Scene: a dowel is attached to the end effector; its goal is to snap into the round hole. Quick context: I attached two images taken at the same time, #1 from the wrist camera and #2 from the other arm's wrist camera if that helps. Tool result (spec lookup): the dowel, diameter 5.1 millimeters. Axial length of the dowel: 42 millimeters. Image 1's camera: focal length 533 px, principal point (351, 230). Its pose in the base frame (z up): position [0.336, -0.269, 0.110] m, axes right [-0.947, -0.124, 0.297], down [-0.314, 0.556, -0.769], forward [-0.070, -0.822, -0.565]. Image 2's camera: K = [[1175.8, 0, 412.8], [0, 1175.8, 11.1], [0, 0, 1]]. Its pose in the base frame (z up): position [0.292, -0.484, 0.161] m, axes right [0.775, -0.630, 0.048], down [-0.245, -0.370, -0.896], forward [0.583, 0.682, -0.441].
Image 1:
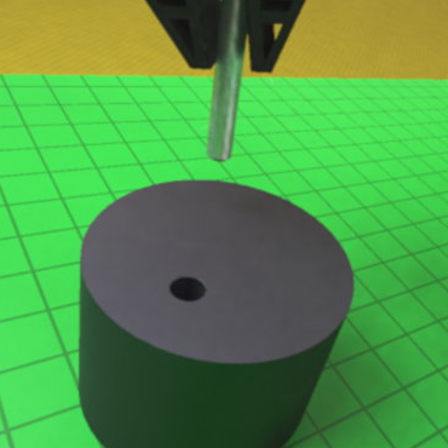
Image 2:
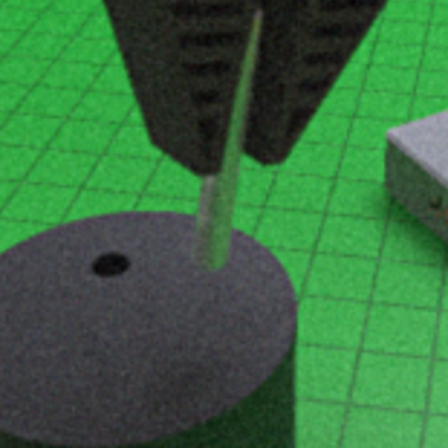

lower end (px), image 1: (218, 157)
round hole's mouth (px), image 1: (188, 288)
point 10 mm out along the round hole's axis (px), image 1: (195, 246)
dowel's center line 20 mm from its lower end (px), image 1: (229, 58)
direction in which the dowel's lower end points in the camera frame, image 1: [-0.22, 0.85, 0.48]
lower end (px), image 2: (208, 261)
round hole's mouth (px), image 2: (110, 264)
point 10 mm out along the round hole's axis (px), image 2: (106, 213)
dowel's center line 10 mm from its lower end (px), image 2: (216, 207)
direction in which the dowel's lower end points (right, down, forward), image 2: [-0.18, 0.87, 0.46]
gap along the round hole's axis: 14 mm
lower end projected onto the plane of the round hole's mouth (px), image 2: (211, 334)
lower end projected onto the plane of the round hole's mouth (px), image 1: (208, 210)

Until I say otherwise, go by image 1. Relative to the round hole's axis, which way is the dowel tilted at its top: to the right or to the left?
left

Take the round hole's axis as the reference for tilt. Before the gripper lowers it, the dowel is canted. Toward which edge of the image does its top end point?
Left

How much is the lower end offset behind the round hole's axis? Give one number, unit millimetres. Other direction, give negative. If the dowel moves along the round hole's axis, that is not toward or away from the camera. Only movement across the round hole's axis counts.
24

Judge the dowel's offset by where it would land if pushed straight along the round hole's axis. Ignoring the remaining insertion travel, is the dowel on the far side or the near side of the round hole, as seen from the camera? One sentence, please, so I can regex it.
It is on the far side.

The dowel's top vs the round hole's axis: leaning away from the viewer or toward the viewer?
away

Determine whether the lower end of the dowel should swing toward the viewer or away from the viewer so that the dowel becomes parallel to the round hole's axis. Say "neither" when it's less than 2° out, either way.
away

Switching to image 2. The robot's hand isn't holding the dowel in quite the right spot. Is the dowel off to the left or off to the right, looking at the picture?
It's off to the right.
